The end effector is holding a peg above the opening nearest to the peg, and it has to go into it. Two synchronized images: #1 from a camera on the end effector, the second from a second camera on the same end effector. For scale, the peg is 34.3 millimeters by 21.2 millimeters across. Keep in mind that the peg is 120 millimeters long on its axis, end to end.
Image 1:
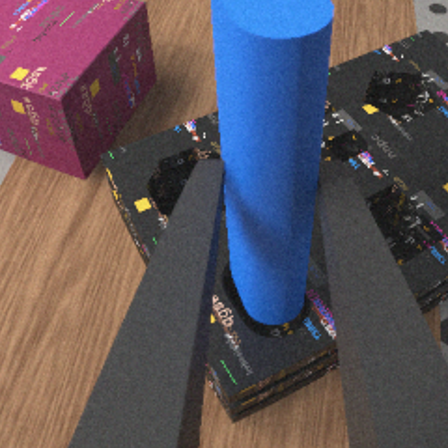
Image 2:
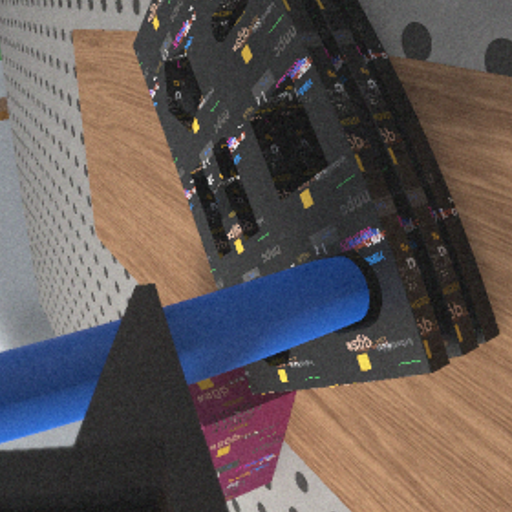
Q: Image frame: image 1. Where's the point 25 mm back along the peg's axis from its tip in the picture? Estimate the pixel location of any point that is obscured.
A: [267, 245]
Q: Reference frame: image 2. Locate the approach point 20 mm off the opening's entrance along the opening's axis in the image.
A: [293, 312]
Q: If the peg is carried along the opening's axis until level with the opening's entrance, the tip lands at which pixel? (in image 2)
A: [336, 289]
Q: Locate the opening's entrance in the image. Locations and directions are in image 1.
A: [265, 292]
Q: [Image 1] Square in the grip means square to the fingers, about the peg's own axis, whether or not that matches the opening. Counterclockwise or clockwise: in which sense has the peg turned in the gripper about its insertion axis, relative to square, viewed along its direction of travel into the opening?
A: Counterclockwise
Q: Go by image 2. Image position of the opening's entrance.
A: [343, 294]
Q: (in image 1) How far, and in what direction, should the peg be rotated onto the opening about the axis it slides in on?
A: 10 degrees counterclockwise
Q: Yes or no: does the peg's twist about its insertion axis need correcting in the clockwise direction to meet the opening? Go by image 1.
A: No
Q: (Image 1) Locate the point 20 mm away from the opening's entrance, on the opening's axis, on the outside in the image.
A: [265, 263]
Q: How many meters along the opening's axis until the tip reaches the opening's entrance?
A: 0.001 m
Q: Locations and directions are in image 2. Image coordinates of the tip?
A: [334, 290]
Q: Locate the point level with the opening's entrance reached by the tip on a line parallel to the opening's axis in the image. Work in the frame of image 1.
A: [266, 284]
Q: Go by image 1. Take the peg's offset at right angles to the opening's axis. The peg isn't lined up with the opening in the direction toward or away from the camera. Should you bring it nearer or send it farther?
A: Nearer
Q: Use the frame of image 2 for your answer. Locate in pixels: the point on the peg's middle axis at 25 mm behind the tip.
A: [270, 312]
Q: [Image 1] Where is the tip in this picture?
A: [266, 283]
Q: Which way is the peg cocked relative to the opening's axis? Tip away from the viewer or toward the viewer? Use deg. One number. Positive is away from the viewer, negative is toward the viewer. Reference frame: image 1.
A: 0
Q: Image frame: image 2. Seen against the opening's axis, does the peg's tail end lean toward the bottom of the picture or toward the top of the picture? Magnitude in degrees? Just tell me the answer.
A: 0 deg
